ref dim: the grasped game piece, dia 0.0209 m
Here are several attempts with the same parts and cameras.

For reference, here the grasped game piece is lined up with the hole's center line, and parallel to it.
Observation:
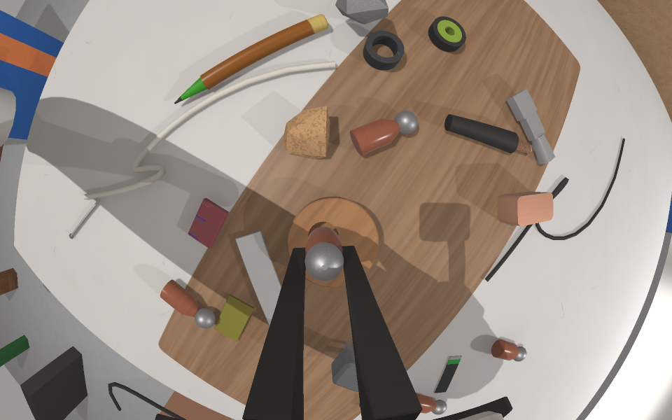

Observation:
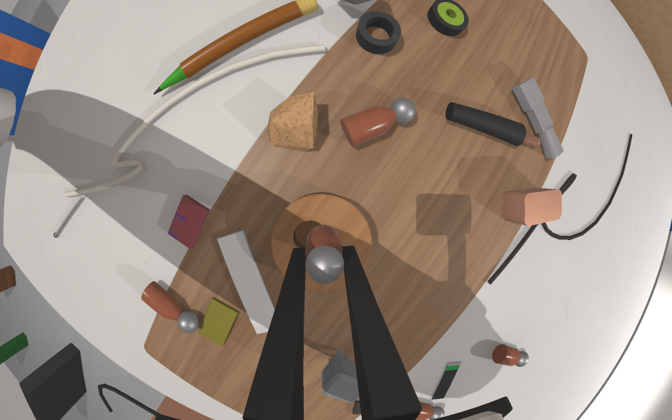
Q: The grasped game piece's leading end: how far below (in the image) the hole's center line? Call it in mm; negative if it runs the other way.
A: 1.9
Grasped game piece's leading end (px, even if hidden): (323,240)
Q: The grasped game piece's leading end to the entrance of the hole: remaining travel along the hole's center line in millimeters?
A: Hard to tell from nearly end-on: roughly 0 to 17 mm. A look from the side would help.

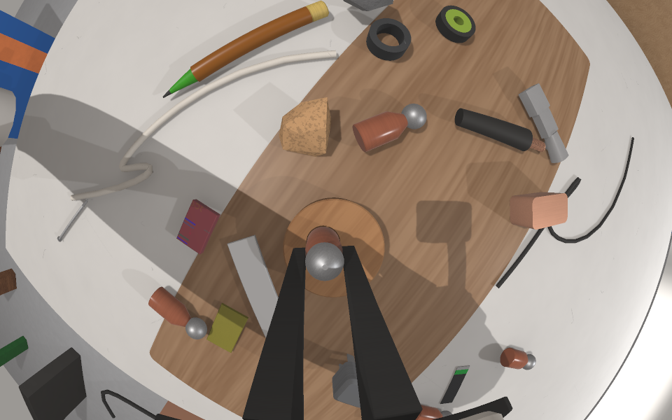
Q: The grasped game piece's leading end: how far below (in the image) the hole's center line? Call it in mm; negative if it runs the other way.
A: 0.1
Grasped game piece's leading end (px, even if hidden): (323,242)
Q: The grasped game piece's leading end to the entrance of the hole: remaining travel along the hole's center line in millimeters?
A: Hard to tell from nearly end-on: roughly 0 to 16 mm. A look from the side would help.

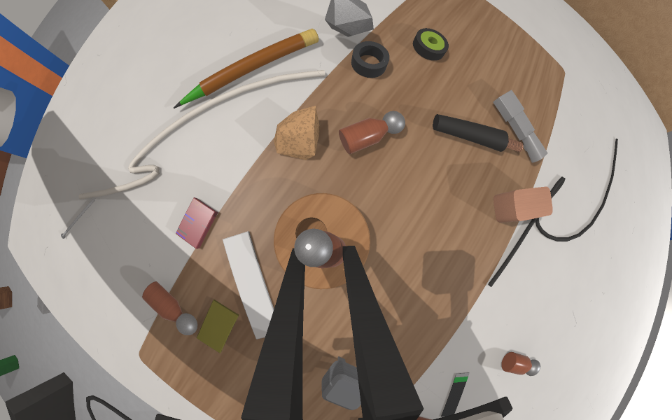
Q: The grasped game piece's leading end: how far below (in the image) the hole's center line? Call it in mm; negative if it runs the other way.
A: 11.6
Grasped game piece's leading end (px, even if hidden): (331,251)
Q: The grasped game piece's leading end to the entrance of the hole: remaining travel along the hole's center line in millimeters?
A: Hard to tell from nearly end-on: roughly 9 to 28 mm. A look from the side would help.

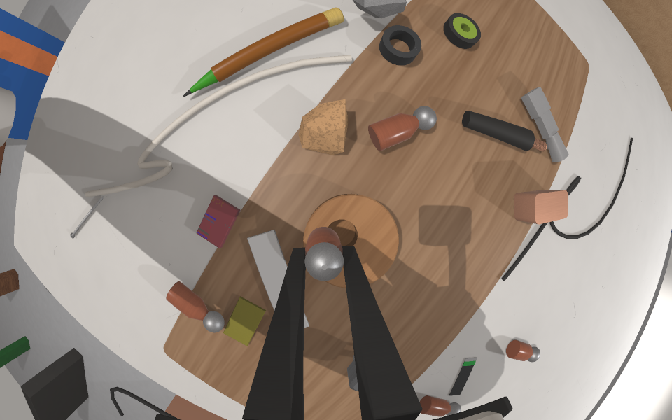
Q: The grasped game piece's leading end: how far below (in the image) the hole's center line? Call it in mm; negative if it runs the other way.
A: 2.8
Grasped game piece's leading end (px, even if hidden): (323,242)
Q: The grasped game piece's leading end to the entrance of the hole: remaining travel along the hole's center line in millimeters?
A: Hard to tell from nearly end-on: roughly 8 to 27 mm. A look from the side would help.

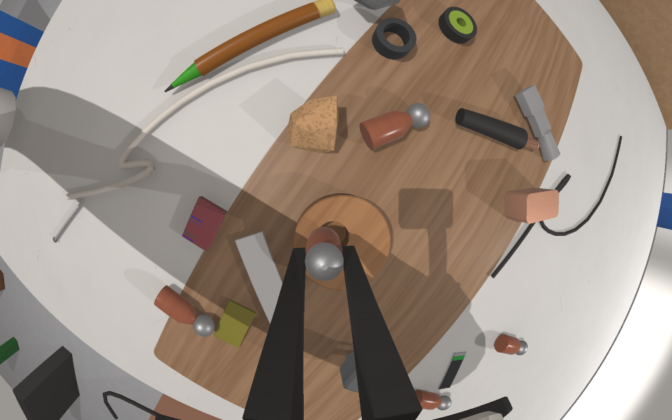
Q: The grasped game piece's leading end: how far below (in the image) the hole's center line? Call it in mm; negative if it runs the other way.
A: 1.9
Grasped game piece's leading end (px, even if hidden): (323,242)
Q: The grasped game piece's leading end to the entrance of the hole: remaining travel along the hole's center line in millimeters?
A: Hard to tell from nearly end-on: roughly 3 to 22 mm. A look from the side would help.

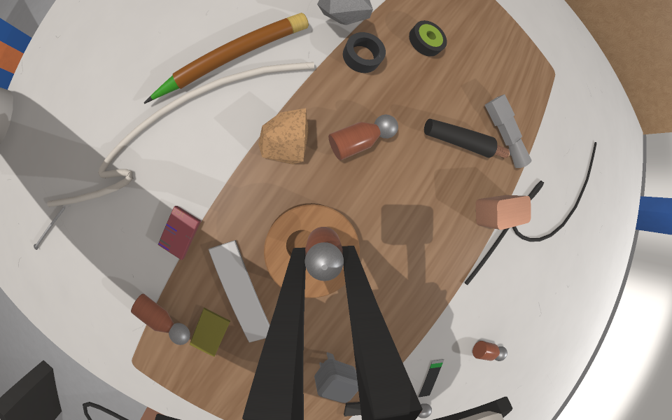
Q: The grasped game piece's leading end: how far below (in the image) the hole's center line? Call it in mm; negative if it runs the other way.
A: -4.1
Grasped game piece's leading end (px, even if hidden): (323,242)
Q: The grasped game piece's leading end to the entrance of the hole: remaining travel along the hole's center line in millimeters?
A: Hard to tell from nearly end-on: roughly 9 to 28 mm. A look from the side would help.

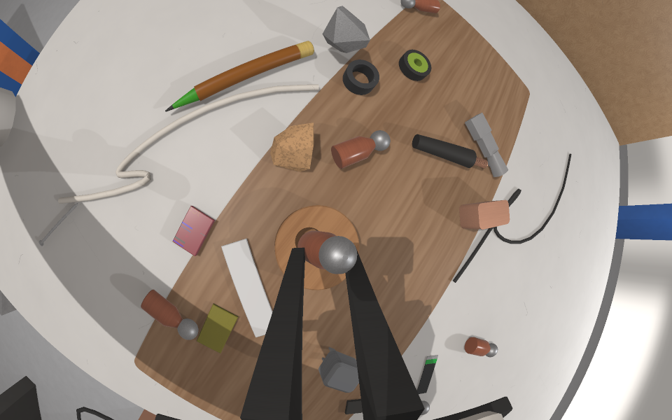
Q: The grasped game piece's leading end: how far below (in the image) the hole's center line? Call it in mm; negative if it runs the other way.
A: 0.3
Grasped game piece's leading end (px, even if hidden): (313,246)
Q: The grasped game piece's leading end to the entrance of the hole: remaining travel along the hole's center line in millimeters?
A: Hard to tell from nearly end-on: roughly 31 to 52 mm. A look from the side would help.
